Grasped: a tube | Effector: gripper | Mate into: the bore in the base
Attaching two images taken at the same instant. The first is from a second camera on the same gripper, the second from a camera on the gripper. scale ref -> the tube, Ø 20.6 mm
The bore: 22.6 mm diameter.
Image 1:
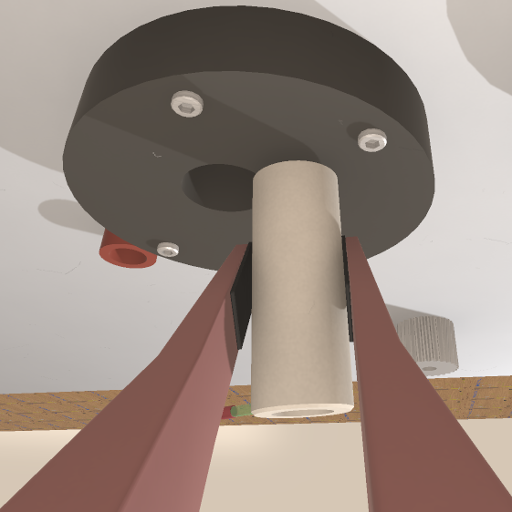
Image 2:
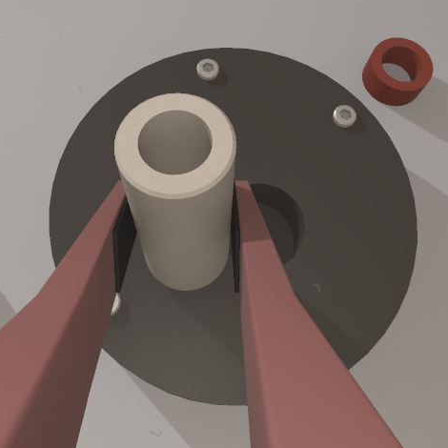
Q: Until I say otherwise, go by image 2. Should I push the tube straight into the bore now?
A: Not yet. Tilt the tube's tail end 5° right and 5° towards the camera, pivoting on its leading end. Shift the tube 16.4 mm right and 12.1 mm away from the camera. Then guide it straight in.
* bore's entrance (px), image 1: [225, 189]
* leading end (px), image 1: [295, 181]
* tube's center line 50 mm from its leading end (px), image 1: [302, 399]
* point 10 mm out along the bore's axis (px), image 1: [221, 222]
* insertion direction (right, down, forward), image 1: [0.00, -0.84, 0.55]
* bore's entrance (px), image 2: [261, 225]
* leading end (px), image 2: [186, 248]
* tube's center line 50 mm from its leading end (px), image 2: [176, 148]
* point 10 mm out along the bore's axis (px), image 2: [266, 213]
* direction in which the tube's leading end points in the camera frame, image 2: [0.00, 0.52, 0.85]
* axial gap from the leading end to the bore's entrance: 3.1 mm
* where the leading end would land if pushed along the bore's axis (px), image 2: [186, 251]
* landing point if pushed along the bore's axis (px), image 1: [295, 171]
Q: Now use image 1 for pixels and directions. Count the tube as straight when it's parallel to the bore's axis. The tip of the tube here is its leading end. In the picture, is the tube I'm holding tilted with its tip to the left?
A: Yes
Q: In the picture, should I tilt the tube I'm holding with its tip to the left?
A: No
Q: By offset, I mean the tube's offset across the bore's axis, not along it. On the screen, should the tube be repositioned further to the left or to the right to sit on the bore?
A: It should be repositioned further to the left.
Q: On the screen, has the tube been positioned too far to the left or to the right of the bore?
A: It has been positioned too far to the right.
